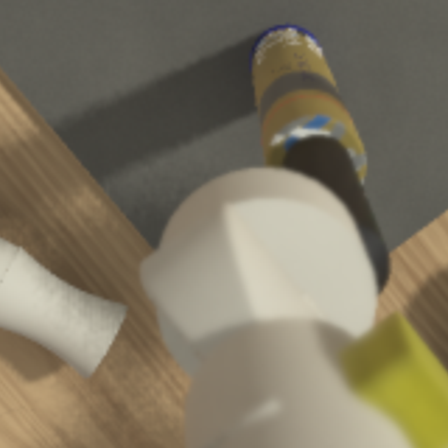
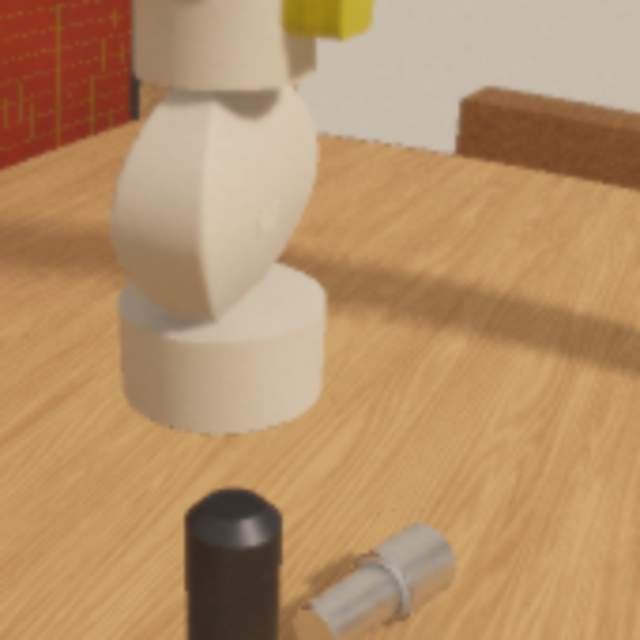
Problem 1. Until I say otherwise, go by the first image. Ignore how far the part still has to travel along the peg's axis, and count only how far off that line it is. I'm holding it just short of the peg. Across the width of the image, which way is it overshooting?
To the left.
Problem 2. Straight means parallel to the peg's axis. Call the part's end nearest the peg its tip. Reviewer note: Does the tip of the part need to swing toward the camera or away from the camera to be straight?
The tip needs to swing 3.1° away from the camera.
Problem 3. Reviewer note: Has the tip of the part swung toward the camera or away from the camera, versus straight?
The tip has swung 3.1° toward the camera.
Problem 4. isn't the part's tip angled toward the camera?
yes
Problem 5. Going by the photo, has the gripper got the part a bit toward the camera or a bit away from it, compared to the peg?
A bit toward the camera, 5.8 mm.
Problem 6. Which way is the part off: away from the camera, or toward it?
toward
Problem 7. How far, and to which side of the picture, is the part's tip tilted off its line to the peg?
1.7° to the left
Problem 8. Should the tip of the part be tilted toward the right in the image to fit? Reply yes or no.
yes
